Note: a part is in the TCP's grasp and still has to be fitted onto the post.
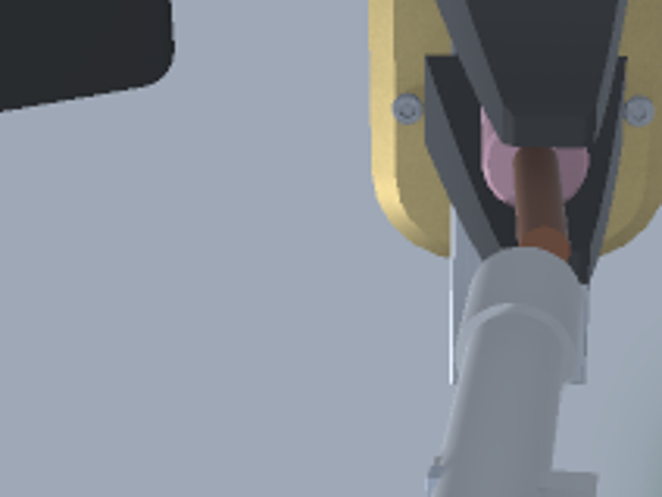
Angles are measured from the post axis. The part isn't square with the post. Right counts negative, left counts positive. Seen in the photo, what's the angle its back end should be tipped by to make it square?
-6°

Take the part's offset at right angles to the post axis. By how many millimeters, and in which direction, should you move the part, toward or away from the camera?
4 mm away from the camera

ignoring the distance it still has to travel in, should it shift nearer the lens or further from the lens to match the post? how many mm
further from the lens, 4 mm

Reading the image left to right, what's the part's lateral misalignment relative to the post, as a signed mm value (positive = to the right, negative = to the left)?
-2 mm

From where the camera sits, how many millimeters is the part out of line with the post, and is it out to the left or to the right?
2 mm, to the left
